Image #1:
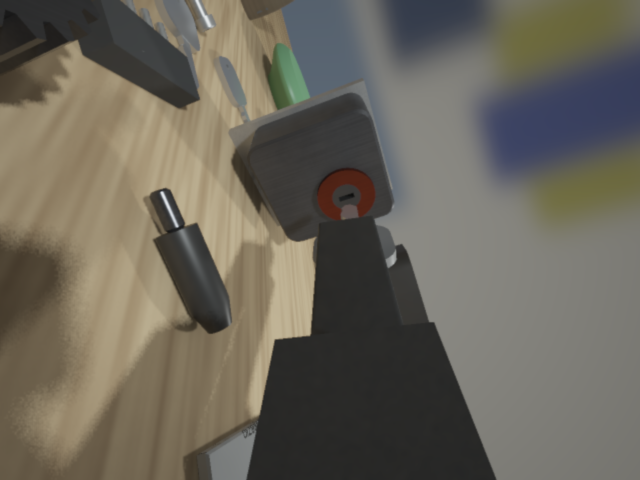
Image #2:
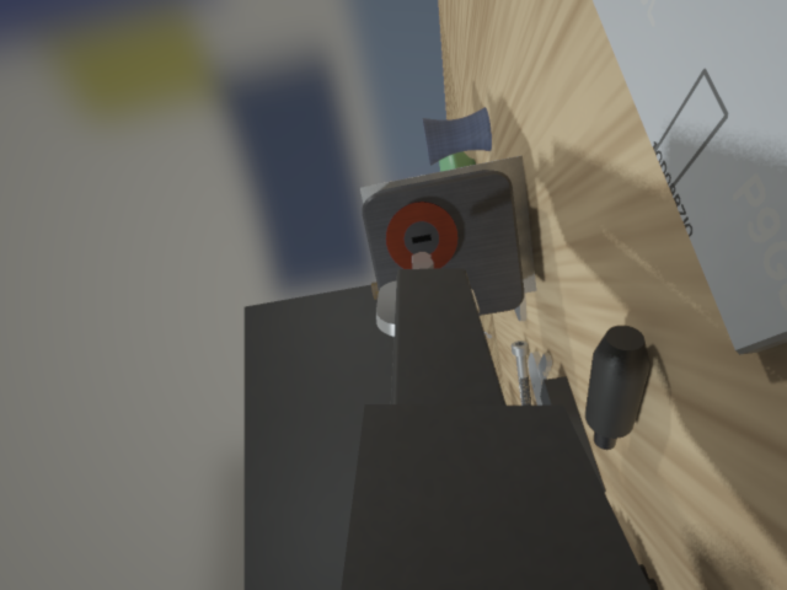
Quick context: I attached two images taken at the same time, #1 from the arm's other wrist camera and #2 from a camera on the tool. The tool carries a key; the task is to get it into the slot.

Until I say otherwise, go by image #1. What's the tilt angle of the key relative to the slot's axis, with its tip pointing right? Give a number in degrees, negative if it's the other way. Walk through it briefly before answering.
Tip at (348, 207)
10 mm back along its center line: (349, 216)
If it were straight, that would be at (350, 220)
The difference has a component of 0.7 px left
At about 2.56 px/mm, that's 0.7 / 2.56 = 0.3 mm
Its back end leans asin(0.3 / 10) = 2° that way, so its tip points right
Answer: 2
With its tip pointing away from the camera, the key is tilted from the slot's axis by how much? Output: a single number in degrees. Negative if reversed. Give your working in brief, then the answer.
If it were straight, the key would be seen about 32° from end-on
It's seen about 22° from end-on
Its back end leans 32 - 22 = 10° towards the camera, so its tip points away from the camera
Answer: 10
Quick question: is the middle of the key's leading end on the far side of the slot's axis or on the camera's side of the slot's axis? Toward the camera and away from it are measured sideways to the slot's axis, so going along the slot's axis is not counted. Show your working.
Tip at (348, 207), slot at (346, 197)
Gap along the axis ≈ 13.8 mm
Pushed straight in, it lands at (345, 191)
Its miss has a component of 6.2 px towards the camera
Scale that way ≈ 1.94 px/mm
Offset = 6.2 / 1.94 = 3.2 mm
Answer: Camera's side
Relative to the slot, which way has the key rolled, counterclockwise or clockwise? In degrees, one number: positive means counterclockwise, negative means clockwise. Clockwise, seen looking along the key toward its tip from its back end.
-11
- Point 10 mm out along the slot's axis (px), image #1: (348, 208)
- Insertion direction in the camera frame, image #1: [-0.04, -0.60, 0.80]
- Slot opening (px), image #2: (421, 238)
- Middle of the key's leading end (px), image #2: (422, 255)
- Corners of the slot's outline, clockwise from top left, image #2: (411, 237), (430, 233), (431, 240), (412, 244)
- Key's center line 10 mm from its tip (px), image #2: (423, 266)
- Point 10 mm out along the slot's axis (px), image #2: (421, 243)
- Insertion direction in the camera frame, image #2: [0.05, -0.30, 0.95]
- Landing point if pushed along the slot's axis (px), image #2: (422, 247)
